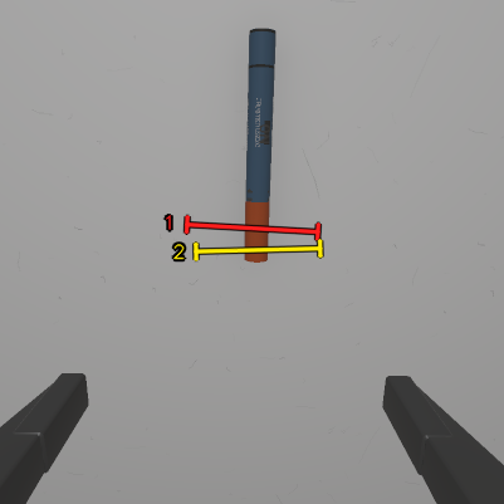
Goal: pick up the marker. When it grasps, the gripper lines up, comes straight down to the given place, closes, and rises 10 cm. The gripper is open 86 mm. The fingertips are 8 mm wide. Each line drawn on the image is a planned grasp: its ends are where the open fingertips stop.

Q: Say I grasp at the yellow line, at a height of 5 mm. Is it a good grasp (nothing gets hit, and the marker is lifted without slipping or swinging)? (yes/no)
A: yes
